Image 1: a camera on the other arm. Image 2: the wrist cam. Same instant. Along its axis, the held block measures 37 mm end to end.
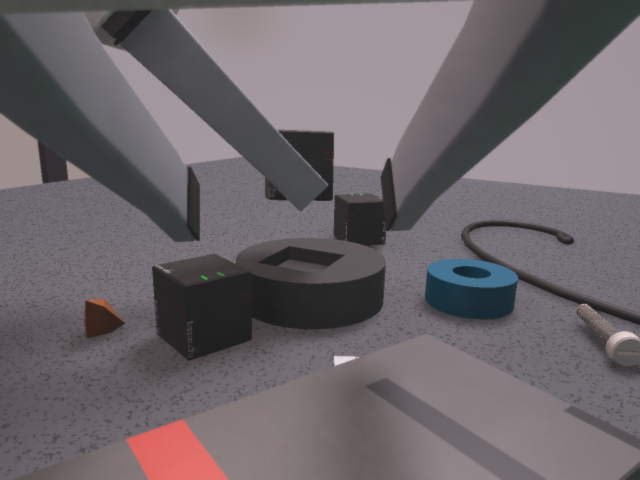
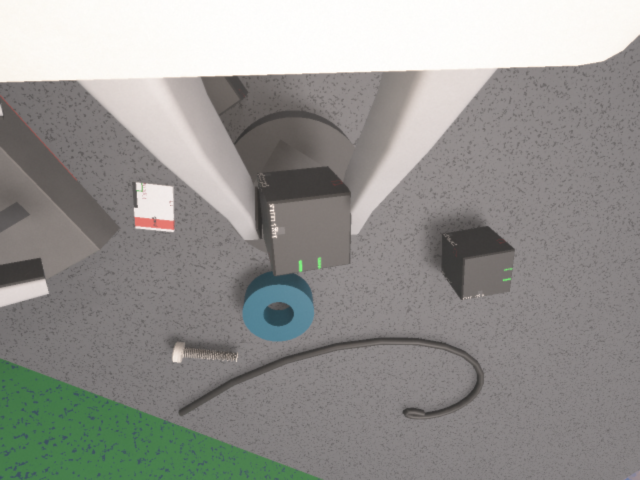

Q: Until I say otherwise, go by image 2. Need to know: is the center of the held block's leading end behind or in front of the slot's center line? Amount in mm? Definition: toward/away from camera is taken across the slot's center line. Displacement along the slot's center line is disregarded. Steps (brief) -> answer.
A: Image 2: leading end at (294, 202), slot at (291, 185)
Image 1: leading end at (297, 199), slot at (302, 258)
Let g be the gap along the axis, d the offset away from image 2's camera, and s the offset to the right in image 2
s ≈ 0.9 mm
In image 2 it looks 8.3 mm out along the axis: 0.33 g + 0.95 d - 0.01 s = 8.3
In image 1 it looks 33.1 mm out along the axis: 0.95 g + 0.05 d + 0.3 s = 33.1
Solving: g = 34.7 mm, d = -3.3 mm
=> in front, 3.3 mm
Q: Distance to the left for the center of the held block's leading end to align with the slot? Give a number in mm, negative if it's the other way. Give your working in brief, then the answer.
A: Leading end at (294, 202), slot at (291, 185)
Gap along the axis ≈ 34.6 mm
Pushed straight in, it lands at (292, 180)
Its miss has a component of 1.5 px to the right
Scale that way ≈ 1.73 px/mm
Offset = 1.5 / 1.73 = 0.9 mm
=> 0.9
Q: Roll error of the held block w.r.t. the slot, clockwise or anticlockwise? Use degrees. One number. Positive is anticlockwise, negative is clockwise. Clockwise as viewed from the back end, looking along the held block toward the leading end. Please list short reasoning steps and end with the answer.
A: Across its leading end, its midline runs from (262, 206) to (326, 198)
Matched to the slot, that would run from (266, 187) to (320, 216)
So it's rolled about 35° anticlockwise
=> 35
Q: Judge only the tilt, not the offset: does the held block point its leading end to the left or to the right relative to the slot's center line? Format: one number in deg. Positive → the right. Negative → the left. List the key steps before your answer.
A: Leading end at (294, 202)
30 mm back along its center line: (308, 229)
If it were straight, that would be at (296, 228)
The difference has a component of 11.7 px to the right
At about 2.37 px/mm, that's 11.7 / 2.37 = 4.9 mm
Its back end leans asin(4.9 / 30) = 9° that way, so its leading end points to the left
=> -9
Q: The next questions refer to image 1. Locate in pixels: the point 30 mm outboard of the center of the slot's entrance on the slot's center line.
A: (303, 208)
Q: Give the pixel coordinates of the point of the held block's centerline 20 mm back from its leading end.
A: (297, 163)
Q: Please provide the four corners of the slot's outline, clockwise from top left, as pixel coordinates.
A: (256, 262), (289, 246), (345, 254), (317, 273)
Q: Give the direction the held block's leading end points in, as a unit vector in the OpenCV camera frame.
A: [-0.02, 0.99, 0.10]
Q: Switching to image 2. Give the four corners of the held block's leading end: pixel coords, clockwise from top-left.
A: (258, 174), (325, 167), (326, 227), (265, 235)
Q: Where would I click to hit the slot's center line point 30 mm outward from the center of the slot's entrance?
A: (293, 204)
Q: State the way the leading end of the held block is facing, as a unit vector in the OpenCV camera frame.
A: [-0.25, -0.46, 0.85]
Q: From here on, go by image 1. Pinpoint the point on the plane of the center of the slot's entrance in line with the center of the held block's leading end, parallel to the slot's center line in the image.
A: (296, 258)
